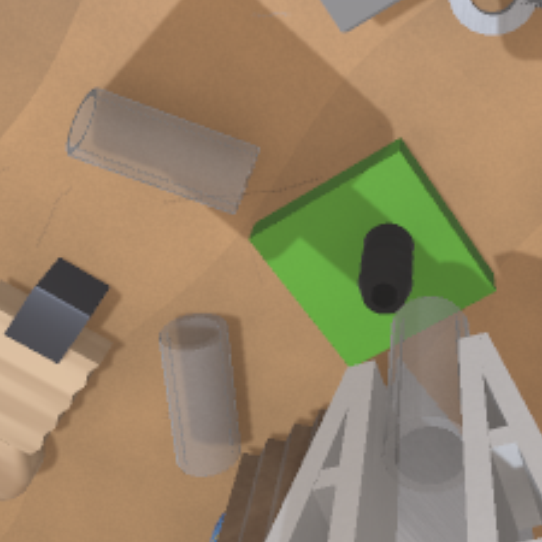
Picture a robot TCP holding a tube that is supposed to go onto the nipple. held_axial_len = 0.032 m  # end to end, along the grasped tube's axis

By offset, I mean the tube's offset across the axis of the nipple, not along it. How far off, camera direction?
6 mm too far from the camera.

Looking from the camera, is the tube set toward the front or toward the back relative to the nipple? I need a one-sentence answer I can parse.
It is set toward the back.

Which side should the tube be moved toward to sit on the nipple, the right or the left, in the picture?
left
